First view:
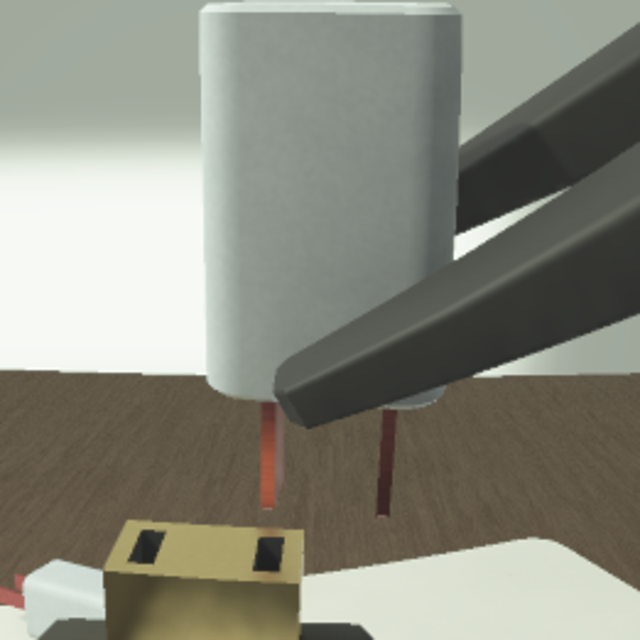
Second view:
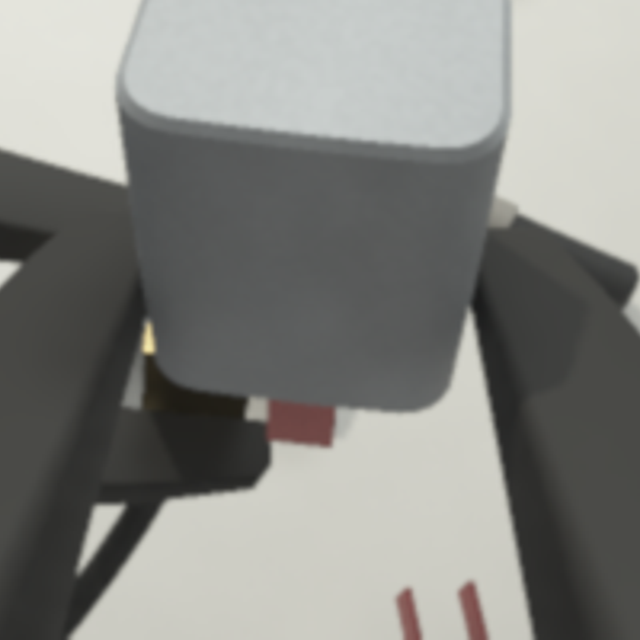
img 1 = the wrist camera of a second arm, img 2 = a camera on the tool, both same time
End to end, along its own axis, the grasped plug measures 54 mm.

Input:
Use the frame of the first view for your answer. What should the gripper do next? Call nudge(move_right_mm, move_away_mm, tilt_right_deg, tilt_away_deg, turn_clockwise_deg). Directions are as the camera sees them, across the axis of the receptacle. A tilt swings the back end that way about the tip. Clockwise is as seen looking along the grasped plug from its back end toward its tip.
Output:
nudge(-12.9, -10.3, 1, 6, -5)

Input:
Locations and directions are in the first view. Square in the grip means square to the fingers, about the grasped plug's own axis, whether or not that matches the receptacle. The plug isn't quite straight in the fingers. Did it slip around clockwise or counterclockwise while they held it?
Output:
It slipped around clockwise, 5 degrees.

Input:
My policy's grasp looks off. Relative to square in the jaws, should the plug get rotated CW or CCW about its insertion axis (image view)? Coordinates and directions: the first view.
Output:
CCW
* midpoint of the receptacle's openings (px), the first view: [207, 550]
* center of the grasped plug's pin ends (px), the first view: [327, 500]
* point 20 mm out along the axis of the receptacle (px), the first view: [206, 367]
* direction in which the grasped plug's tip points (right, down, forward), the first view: [0.01, 0.96, 0.27]
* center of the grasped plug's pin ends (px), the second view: [309, 385]
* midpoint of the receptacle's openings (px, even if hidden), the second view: [208, 281]
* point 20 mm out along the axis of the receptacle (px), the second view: [224, 173]
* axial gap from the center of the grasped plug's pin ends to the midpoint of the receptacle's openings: 1 mm
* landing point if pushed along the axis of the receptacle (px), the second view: [307, 390]
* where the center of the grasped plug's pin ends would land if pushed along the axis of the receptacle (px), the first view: [327, 509]

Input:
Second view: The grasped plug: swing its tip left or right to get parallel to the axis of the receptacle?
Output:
left

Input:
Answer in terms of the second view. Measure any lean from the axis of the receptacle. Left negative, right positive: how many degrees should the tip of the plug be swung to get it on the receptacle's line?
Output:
-6°
